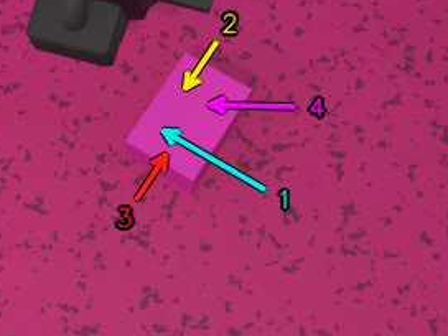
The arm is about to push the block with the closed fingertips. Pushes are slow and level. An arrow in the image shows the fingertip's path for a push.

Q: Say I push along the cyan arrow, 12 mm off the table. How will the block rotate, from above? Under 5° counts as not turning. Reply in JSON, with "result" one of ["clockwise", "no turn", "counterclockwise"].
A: {"result": "clockwise"}
